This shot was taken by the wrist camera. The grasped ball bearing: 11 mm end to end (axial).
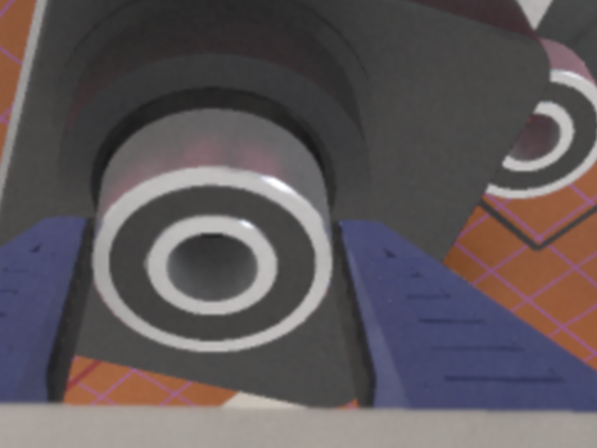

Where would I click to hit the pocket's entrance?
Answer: (213, 192)
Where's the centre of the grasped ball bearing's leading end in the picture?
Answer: (213, 204)
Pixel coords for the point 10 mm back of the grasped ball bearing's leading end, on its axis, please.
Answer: (212, 264)
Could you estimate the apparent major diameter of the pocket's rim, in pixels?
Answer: 225
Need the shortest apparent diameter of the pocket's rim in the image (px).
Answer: 180
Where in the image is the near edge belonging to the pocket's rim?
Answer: (214, 96)
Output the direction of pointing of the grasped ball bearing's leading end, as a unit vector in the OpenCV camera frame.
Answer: [0.02, -0.60, 0.80]
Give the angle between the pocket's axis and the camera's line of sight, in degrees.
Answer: 36.9
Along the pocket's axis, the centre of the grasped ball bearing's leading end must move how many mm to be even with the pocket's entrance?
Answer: 2.2 mm
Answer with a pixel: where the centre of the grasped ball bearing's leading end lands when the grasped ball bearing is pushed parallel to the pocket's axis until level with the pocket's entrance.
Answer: (213, 192)
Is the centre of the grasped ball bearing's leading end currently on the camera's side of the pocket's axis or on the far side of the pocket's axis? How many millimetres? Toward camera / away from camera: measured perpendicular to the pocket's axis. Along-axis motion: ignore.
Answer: 0.0 mm
